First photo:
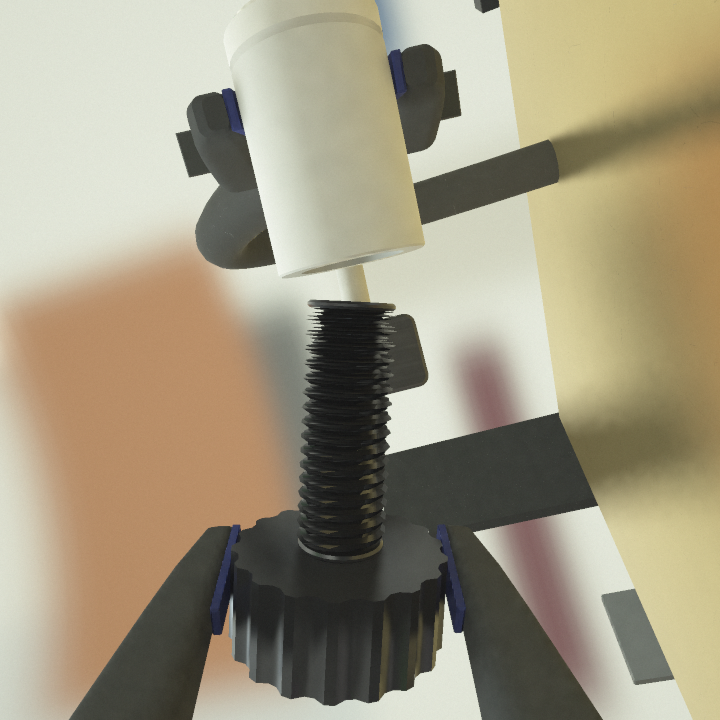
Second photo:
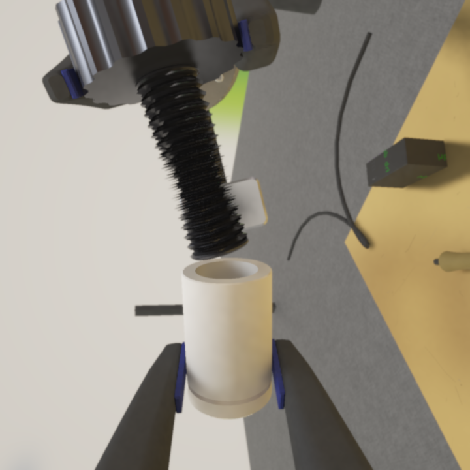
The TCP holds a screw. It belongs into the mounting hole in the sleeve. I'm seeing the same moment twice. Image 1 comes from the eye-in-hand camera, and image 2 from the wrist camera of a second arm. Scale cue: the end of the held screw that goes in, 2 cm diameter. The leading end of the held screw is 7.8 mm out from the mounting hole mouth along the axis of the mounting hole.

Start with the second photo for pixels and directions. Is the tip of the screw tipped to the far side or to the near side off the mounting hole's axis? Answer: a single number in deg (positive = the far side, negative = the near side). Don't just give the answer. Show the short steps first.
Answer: If it were straight, the screw would be seen about 76° from end-on
It's seen about 78° from end-on
Its back end leans 78 - 76 = 2° to the far side, so its tip points to the near side
Final answer: -2

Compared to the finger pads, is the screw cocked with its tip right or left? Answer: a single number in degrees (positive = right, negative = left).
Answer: 2

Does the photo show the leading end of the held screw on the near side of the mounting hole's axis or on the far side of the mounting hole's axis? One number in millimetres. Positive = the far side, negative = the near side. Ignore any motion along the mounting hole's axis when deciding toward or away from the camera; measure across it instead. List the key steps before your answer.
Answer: The second photo: tip at (220, 250), mounting hole at (226, 269)
The first photo: tip at (351, 301), mounting hole at (352, 262)
Let g be the gap along the axis, d the offset away from the second photo's camera, and s the offset to the right in the second photo
s ≈ -1.9 mm
In the second photo it looks 6.1 mm out along the axis: 0.96 g + 0.29 d = 6.1
In the first photo it looks 8.1 mm out along the axis: 1.0 g - 0.06 d = 8.1
Solving: g = 7.8 mm, d = -4.8 mm
Final answer: -4.8

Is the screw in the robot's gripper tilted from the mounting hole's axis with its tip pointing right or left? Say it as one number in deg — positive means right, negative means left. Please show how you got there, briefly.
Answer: Tip at (220, 250)
50 mm back along its center line: (171, 92)
If it were straight, that would be at (215, 84)
The difference has a component of 44.7 px left
At about 3.4 px/mm, that's 44.7 / 3.4 = 13.1 mm
Its back end leans asin(13.1 / 50) = 15° that way, so its tip points right
Final answer: 15

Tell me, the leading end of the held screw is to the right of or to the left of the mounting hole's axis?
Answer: left

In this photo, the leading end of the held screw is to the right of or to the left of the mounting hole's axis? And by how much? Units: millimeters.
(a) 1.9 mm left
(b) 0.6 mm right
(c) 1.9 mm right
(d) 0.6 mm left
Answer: a

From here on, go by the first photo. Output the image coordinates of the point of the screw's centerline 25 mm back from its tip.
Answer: (346, 415)

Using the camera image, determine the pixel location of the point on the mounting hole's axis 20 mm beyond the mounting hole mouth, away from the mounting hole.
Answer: (373, 357)

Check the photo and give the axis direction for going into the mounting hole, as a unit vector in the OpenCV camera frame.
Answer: [-0.22, -0.97, -0.12]

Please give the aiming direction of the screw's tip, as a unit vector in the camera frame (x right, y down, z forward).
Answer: [0.05, -0.99, -0.10]

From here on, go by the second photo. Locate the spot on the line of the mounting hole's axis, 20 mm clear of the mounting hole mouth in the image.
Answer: (225, 210)

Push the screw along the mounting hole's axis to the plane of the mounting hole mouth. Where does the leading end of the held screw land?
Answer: (221, 273)

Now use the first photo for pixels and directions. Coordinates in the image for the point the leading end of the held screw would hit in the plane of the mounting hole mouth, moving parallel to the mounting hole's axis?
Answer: (344, 265)

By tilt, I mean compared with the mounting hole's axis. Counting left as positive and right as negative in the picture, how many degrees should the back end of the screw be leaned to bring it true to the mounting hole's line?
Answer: -15°

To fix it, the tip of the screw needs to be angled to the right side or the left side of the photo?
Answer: It needs to be angled to the left side.
